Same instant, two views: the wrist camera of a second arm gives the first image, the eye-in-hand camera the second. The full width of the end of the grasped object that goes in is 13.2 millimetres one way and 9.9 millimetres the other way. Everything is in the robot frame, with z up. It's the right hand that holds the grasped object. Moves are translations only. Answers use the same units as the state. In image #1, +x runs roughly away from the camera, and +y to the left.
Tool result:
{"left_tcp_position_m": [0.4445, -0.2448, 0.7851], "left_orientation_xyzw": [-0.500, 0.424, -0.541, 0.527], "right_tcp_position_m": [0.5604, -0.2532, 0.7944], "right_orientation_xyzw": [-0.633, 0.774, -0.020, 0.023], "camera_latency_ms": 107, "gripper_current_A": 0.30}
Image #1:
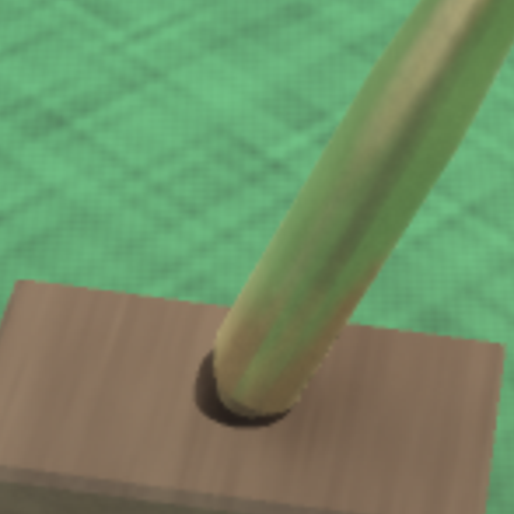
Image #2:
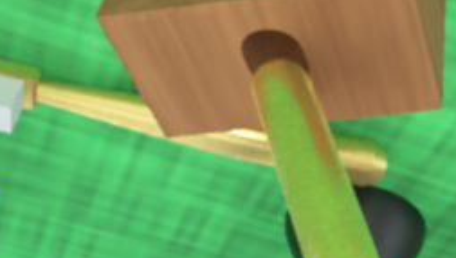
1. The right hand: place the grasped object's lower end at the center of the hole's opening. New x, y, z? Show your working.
Now at [0.5604, -0.2532, 0.7944]
Move by [0.0024, -0.0002, -0.0013]
x: 0.5604 + 0.0024 = 0.5628
y: -0.2532 - 0.0002 = -0.2534
z: 0.7944 - 0.0013 = 0.7931
Answer: [0.5628, -0.2534, 0.7931]
